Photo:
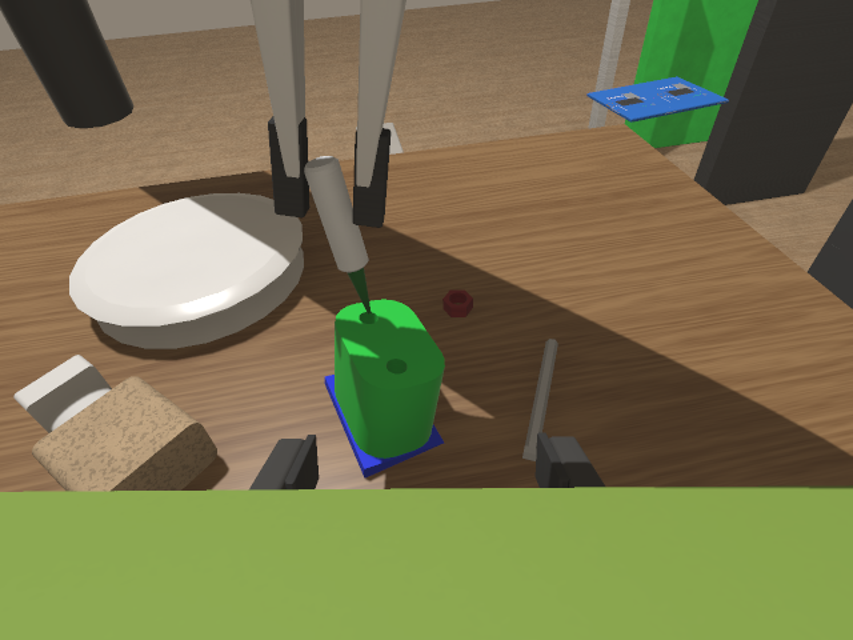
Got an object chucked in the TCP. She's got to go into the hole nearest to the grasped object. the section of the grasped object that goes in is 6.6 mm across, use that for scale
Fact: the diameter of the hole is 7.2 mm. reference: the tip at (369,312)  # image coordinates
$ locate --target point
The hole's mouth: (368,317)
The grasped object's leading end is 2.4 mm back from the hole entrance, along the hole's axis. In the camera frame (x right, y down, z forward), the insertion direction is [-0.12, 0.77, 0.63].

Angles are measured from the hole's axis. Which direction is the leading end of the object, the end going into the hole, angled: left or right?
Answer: right
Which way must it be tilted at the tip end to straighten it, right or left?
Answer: left
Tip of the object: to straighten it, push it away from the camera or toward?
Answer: Away
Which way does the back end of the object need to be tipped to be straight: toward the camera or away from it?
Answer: The back end needs to be tipped toward the camera.
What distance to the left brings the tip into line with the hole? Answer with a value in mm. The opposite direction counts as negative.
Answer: 0.2
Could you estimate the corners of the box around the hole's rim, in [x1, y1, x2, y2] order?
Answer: [358, 311, 378, 324]
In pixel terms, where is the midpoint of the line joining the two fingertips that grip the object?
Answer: (330,216)
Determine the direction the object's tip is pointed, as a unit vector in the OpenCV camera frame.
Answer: [0.19, 0.77, 0.61]
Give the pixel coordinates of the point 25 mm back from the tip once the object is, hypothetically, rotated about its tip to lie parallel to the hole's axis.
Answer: (373,255)
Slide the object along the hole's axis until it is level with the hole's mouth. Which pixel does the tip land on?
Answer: (369,317)
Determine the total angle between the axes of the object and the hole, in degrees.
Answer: 17.8 degrees
